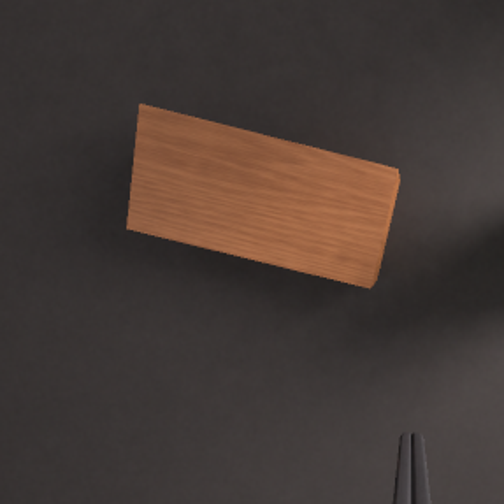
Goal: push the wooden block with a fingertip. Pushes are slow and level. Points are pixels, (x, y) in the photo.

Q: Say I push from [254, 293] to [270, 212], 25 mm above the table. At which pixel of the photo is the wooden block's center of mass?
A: [273, 203]

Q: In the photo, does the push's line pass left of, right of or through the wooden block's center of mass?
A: Through it

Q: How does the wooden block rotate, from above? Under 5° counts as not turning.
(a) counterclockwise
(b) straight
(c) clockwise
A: b
